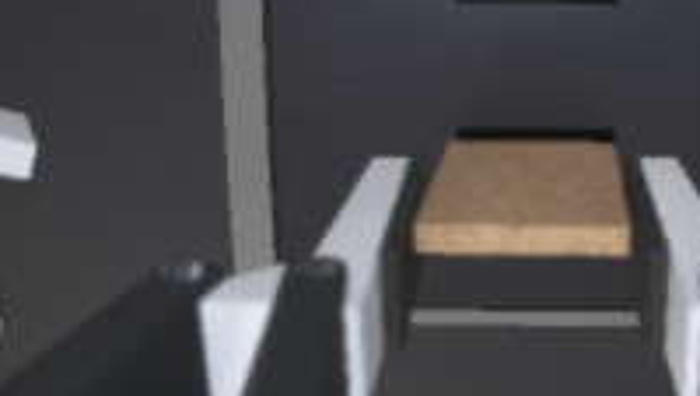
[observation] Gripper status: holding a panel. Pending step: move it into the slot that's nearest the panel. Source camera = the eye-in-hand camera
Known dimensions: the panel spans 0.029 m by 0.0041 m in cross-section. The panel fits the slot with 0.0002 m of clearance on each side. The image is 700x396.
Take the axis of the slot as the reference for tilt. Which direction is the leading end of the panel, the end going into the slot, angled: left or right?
right
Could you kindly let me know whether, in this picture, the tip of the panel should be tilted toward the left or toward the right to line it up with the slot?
The tip should be tilted toward the left.
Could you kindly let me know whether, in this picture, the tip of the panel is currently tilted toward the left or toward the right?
The tip is tilted toward the right.
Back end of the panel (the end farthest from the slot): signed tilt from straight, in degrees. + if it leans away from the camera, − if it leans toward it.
-3°
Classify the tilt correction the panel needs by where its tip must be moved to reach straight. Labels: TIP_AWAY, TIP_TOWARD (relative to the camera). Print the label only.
TIP_TOWARD
